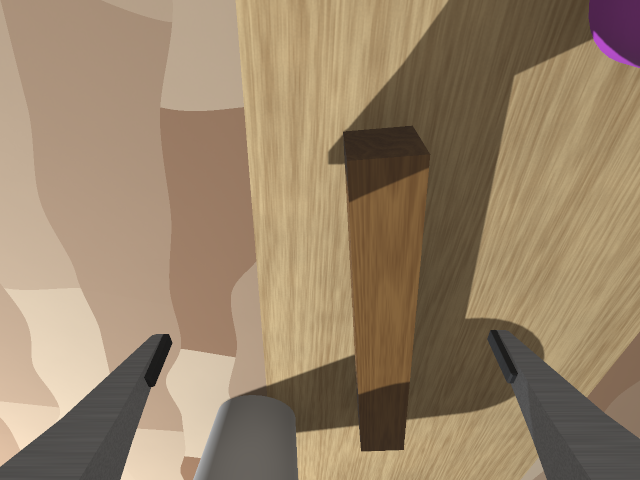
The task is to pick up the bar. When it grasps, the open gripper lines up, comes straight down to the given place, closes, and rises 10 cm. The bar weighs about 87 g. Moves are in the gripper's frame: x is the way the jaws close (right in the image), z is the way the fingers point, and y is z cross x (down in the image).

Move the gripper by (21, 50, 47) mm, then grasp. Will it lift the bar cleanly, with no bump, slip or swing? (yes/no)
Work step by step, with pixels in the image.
Open fingertips: (266, 329) and (473, 326)
Their height above the table: 9 mm
Way in: clear.
The fingers overlap it by 19 mm from their tips.
Width at the pads: 26 mm
Once gripped, the pads press on it head-on.
Weight: about 87 g
Center of mass: (380, 328), 6 mm horizontally from the middle of where it's gripped
The pads can hold that.
Answer: yes
